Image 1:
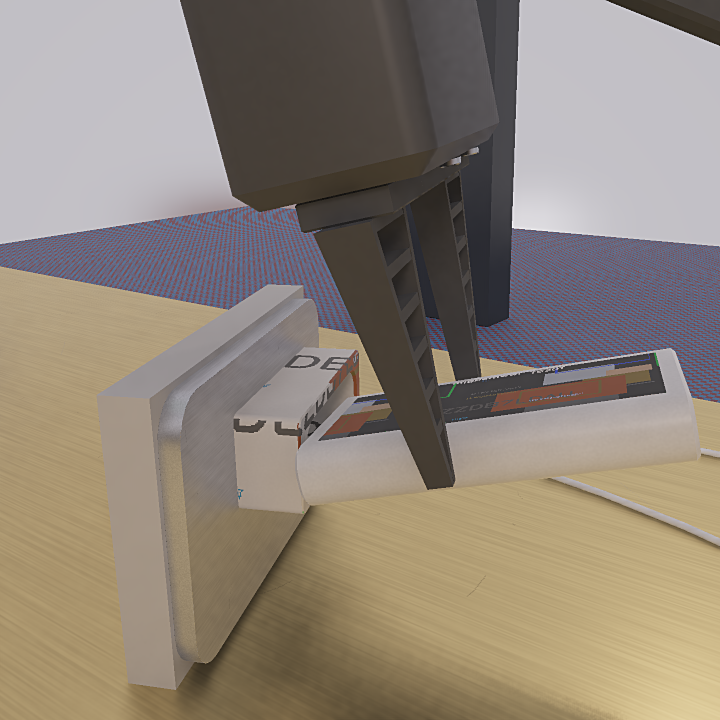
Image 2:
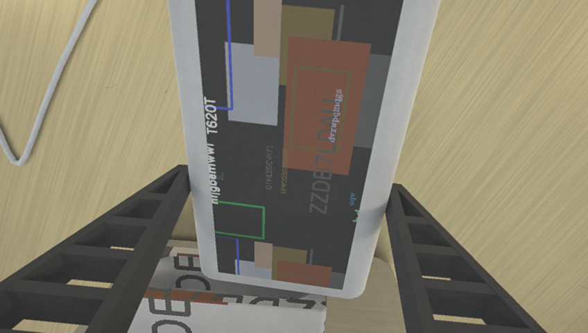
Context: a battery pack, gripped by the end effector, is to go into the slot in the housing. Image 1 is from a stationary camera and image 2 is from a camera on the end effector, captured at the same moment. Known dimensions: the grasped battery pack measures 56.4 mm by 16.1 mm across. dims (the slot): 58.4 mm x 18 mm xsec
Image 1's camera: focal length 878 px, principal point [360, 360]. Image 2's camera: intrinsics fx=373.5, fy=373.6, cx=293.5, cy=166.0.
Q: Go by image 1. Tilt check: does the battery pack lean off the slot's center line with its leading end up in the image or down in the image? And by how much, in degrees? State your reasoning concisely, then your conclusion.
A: Leading end at [328, 447]
50 mm back along its center line: [505, 423]
If it were straight, that would be at [508, 460]
The difference has a component of 37.2 px up in the image
At about 3.77 px/mm, that's 37.2 / 3.77 = 9.9 mm
Its rear end leans asin(9.9 / 50) = 11° that way, so its leading end points down in the image
=> Down, 11°
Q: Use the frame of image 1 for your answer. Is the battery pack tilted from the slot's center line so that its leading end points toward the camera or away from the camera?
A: Away
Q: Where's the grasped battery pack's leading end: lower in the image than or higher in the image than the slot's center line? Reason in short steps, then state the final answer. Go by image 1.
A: Leading end at [328, 447], slot at [334, 423]
Gap along the axis ≈ 3.4 mm
Pushed straight in, it lands at [317, 446]
Its miss has a component of 23.9 px down in the image
Scale that way ≈ 3.44 px/mm
Offset = 23.9 / 3.44 = 6.9 mm
=> Lower
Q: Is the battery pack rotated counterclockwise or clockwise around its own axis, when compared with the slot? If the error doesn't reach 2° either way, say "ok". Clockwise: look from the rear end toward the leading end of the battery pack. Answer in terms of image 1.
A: Clockwise
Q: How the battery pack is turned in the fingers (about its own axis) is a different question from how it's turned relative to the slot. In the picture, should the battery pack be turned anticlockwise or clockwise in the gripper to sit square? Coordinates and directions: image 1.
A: anticlockwise
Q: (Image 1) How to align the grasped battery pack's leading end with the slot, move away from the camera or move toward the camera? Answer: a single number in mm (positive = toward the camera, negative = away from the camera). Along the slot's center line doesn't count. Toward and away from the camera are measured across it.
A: -17.5
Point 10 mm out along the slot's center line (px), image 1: [366, 426]
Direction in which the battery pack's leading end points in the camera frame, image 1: [-0.94, 0.16, 0.30]
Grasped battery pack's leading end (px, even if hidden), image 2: [282, 271]
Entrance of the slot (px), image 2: [229, 274]
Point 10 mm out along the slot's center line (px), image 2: [228, 250]
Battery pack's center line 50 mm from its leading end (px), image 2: [290, 149]
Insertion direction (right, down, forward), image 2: [-0.06, 0.93, 0.38]
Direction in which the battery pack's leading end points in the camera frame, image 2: [-0.06, 0.82, 0.57]
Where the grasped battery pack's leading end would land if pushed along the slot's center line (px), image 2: [282, 279]
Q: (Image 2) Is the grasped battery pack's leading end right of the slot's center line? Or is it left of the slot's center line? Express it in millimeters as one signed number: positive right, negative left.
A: +18.6
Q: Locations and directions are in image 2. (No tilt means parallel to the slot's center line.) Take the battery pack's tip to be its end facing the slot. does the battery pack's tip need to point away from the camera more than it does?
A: no
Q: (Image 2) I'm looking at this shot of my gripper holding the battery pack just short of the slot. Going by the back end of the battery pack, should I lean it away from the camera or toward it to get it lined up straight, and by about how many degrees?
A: Away from the camera, 13°
